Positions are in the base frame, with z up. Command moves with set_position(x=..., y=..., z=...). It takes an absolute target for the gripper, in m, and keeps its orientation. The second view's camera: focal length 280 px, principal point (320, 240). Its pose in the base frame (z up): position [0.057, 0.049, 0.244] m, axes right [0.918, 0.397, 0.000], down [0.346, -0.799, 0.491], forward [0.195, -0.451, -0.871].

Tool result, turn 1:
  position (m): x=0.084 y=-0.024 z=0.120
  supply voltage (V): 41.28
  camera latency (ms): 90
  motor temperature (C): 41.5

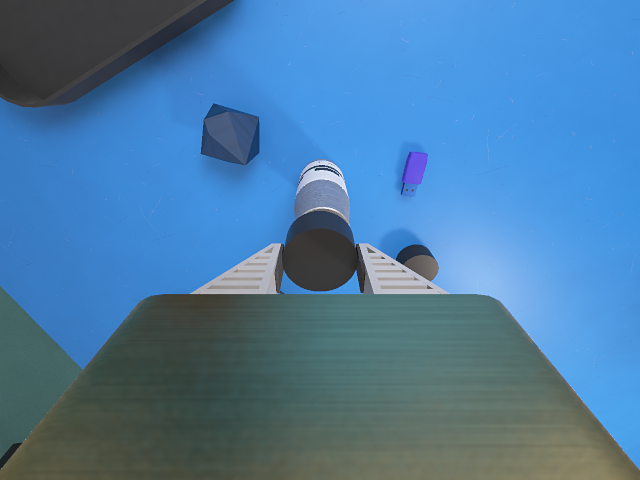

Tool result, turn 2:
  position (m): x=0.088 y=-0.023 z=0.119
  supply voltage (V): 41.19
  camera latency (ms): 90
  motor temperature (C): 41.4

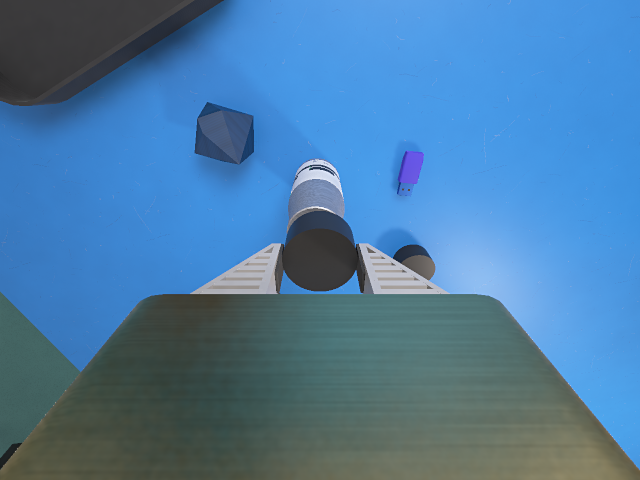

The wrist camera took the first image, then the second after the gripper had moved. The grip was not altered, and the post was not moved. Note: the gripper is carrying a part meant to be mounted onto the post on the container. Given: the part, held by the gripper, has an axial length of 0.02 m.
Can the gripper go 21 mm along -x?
set_position(x=0.067, y=-0.023, z=0.119)
